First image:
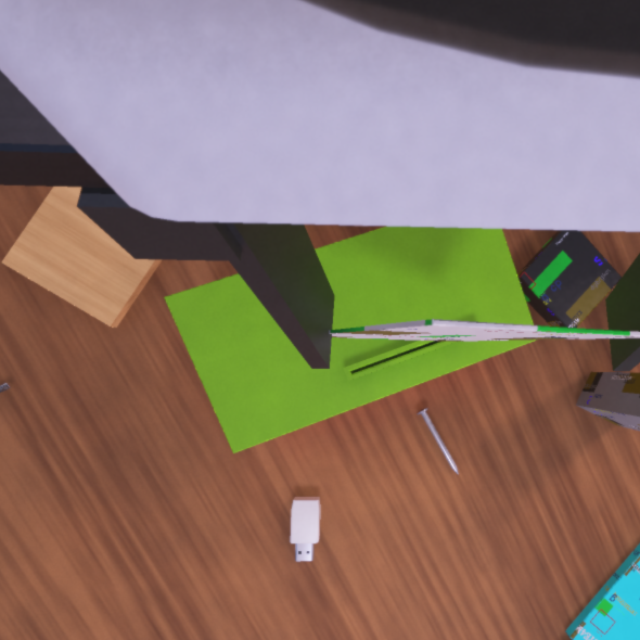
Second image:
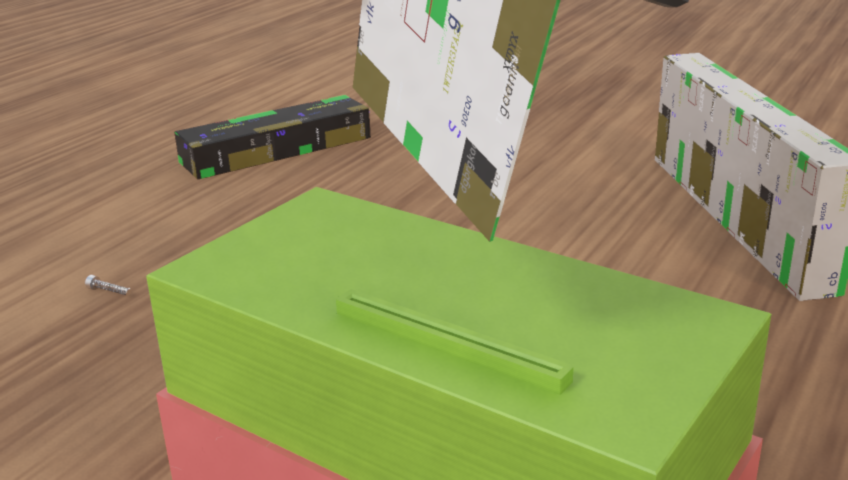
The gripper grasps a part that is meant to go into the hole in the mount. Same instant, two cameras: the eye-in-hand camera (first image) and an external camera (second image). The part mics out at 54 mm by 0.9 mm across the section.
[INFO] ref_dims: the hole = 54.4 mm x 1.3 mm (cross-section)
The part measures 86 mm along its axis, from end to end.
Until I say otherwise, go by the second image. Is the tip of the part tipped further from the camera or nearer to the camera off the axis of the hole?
Further
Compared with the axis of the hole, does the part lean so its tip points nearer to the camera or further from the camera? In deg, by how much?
Further, 19 deg
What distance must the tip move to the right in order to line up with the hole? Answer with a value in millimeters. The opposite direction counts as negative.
5.3
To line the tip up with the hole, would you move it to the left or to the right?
Right
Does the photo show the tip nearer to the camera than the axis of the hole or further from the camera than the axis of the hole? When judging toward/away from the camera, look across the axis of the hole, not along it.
Further
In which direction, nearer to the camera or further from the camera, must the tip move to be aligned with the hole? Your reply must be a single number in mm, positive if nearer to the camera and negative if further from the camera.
12.6
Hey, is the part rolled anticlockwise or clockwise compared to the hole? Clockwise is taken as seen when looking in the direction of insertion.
Clockwise
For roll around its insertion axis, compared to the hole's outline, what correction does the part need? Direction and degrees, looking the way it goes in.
Counterclockwise 20°
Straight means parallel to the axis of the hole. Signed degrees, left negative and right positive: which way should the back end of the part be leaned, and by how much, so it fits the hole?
-10°
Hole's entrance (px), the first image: (413, 350)
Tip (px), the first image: (382, 337)
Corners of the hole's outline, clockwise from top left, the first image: (352, 370), (470, 327), (471, 330), (354, 373)
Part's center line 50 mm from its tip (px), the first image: (460, 334)
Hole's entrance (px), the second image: (447, 330)
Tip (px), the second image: (417, 159)
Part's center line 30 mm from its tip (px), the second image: (439, 41)
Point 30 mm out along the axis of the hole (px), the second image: (444, 205)
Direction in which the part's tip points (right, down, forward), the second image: [-0.15, 0.69, 0.70]
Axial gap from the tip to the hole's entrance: 35.2 mm
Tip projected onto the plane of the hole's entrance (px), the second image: (422, 301)
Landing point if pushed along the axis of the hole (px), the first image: (380, 343)
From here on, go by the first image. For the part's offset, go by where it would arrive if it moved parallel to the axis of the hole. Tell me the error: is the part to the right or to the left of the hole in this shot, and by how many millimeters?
To the left, 13.4 millimeters
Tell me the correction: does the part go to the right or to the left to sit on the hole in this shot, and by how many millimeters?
To the right, 13.4 millimeters
